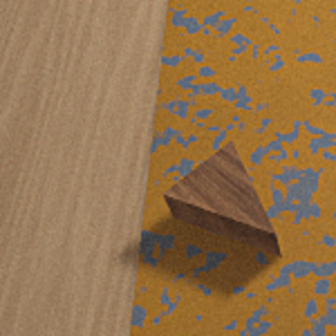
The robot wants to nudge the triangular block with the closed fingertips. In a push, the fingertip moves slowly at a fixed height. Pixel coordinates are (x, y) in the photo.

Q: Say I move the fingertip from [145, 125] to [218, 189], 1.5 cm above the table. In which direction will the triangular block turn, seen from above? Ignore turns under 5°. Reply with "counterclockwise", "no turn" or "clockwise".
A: no turn
